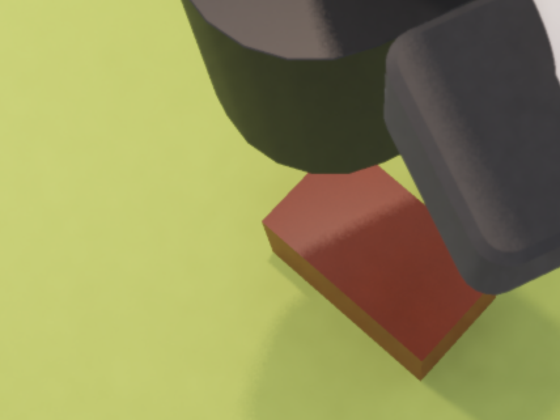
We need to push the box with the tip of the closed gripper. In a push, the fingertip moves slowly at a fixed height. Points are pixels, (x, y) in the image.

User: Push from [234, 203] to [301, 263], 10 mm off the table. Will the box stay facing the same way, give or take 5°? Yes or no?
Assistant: No
